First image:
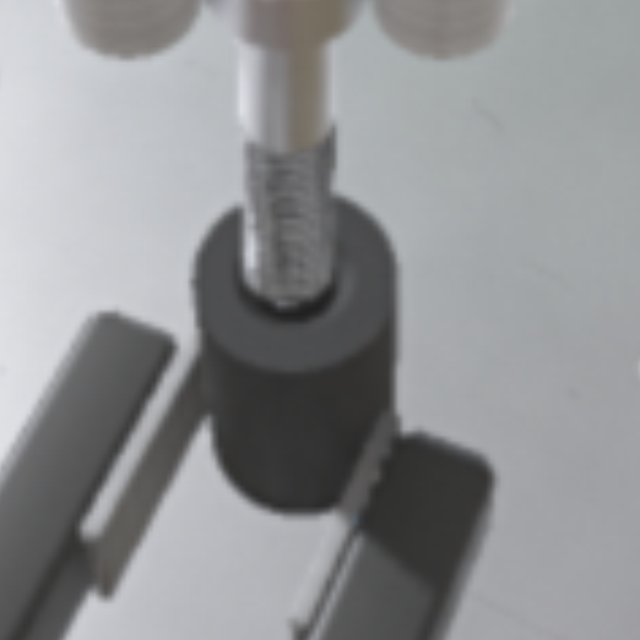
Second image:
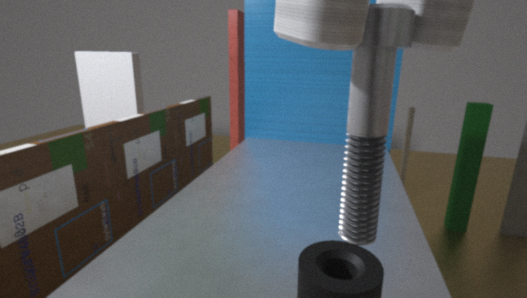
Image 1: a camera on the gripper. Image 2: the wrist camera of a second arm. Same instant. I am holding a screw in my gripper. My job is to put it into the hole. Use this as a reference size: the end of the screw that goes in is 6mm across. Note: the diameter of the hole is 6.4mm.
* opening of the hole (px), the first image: (295, 276)
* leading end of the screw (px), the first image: (288, 266)
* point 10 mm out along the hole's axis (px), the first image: (290, 198)
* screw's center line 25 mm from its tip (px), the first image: (287, 30)
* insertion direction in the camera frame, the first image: [0.00, 0.67, 0.74]
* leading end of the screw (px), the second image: (357, 236)
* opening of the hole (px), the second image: (339, 263)
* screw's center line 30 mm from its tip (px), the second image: (375, 40)
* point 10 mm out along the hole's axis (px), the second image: (343, 213)
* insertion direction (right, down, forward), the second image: [0.00, 0.96, 0.28]
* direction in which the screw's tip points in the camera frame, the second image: [-0.01, 0.97, 0.25]
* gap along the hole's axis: 8 mm
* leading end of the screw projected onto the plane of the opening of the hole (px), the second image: (353, 277)
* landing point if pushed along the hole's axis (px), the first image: (292, 325)
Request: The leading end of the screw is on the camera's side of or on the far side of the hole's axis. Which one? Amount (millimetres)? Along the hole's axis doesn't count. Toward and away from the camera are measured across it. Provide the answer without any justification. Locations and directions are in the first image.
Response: camera's side, 4 mm
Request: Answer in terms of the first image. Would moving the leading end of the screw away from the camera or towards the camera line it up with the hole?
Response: away
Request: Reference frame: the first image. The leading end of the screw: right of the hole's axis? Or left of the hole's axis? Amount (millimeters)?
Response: 0 mm
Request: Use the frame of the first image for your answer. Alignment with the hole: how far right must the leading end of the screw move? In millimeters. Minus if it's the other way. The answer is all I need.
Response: 0
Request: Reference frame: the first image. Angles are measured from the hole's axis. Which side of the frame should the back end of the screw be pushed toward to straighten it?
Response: Left
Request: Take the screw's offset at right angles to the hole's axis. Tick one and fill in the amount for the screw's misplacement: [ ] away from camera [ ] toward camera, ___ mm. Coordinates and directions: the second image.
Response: Toward camera, 3 mm
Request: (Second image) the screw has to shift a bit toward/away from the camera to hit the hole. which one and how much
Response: away, 3 mm
